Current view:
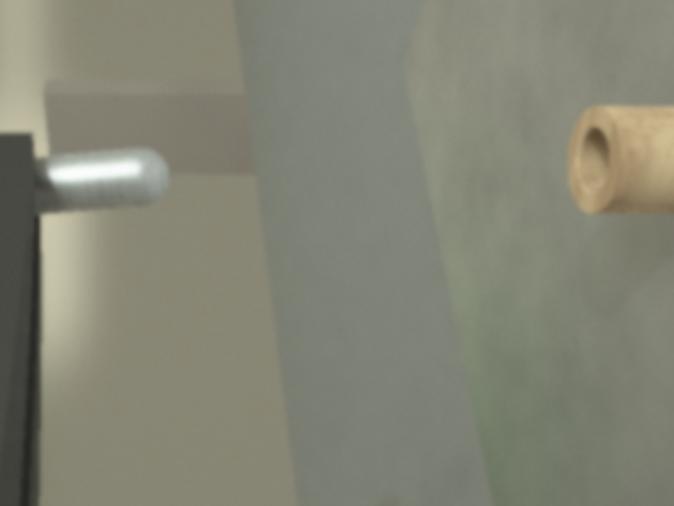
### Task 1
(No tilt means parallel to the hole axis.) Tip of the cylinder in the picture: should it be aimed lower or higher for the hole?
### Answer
lower
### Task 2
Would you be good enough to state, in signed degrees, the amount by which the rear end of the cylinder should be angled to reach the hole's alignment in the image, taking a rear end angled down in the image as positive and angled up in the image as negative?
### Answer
-5°
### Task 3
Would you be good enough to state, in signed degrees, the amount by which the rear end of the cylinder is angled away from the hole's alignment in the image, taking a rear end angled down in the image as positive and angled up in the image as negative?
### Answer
+5°
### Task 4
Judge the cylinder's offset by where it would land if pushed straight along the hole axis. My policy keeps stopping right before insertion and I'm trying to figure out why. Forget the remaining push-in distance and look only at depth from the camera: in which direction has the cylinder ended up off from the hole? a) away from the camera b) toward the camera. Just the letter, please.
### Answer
a
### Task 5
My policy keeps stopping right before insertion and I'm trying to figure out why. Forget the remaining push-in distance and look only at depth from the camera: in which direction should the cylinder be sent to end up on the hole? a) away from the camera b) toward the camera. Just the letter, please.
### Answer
b
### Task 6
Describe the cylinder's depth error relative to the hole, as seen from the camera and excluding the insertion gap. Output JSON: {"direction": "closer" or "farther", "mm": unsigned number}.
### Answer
{"direction": "farther", "mm": 2}
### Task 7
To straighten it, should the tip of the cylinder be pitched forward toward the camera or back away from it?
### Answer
The tip should be pitched back away from the camera.
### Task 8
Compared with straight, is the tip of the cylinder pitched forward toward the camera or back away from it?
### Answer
The tip is pitched forward toward the camera.
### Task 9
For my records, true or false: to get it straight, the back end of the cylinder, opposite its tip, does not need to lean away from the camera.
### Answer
True
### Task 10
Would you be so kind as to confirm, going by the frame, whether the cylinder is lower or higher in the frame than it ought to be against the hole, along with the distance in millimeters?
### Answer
Lower, 4 mm
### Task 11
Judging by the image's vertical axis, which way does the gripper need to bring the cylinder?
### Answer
Up
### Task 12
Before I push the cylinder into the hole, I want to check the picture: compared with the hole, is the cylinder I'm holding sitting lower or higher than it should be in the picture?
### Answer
lower
